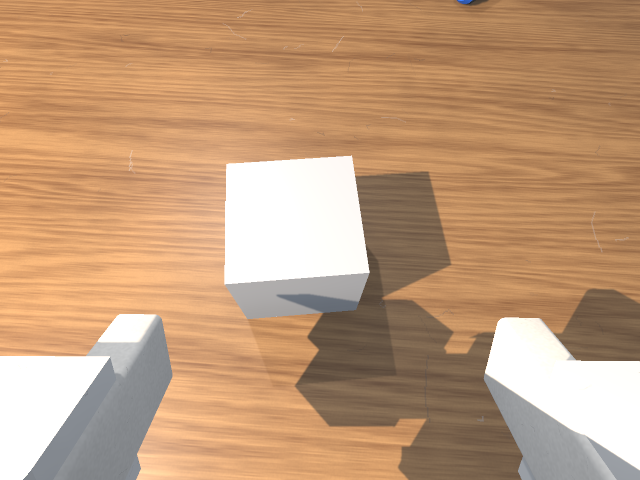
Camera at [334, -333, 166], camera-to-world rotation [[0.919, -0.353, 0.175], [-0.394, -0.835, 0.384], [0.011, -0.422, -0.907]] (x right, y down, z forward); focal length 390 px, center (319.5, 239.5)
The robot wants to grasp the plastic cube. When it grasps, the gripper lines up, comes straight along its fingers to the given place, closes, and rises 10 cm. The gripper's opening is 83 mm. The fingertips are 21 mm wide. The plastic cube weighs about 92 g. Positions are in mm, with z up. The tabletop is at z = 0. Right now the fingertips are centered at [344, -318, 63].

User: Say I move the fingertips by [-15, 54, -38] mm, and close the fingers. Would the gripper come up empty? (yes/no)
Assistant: yes
